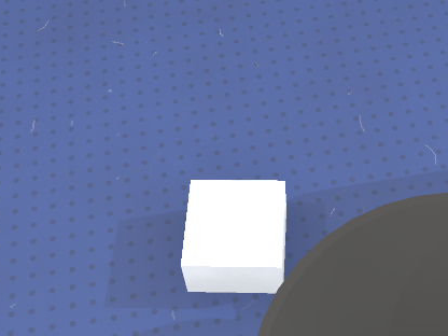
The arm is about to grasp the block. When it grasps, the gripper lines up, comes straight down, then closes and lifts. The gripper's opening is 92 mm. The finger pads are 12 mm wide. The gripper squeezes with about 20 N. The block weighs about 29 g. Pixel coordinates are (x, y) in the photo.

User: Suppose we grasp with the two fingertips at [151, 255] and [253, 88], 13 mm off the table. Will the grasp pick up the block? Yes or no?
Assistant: No
